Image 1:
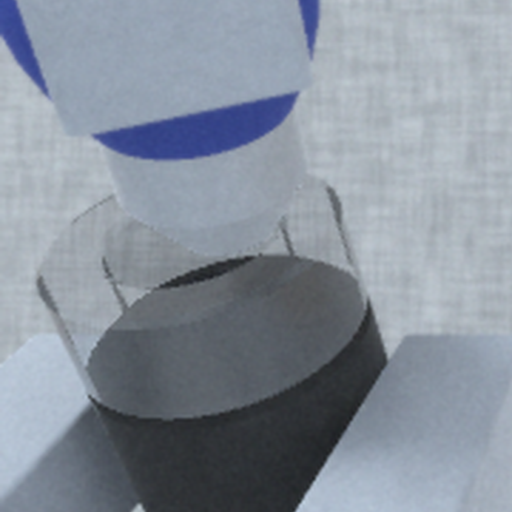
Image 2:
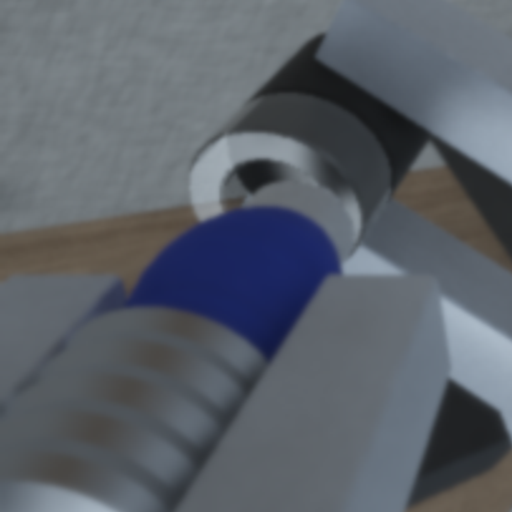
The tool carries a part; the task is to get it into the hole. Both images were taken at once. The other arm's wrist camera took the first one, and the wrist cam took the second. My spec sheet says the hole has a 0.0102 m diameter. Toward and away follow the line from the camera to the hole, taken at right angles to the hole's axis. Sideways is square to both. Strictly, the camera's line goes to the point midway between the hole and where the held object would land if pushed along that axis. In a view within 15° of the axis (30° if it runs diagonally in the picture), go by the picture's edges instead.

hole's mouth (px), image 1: (192, 234)
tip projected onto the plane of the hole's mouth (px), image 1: (244, 269)
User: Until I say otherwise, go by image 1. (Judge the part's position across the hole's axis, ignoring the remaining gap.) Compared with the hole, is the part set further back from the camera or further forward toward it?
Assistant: Further forward
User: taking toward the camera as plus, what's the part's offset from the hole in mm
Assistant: +5.6 mm
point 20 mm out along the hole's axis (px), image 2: (168, 338)
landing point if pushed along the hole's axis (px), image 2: (327, 190)
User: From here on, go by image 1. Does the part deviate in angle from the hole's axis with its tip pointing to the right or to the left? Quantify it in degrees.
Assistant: left, 3°
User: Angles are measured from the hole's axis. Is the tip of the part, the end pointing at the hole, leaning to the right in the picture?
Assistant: No
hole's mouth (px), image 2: (275, 206)
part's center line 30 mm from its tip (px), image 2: (160, 417)
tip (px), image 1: (229, 229)
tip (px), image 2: (315, 207)
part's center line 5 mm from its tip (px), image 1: (209, 158)
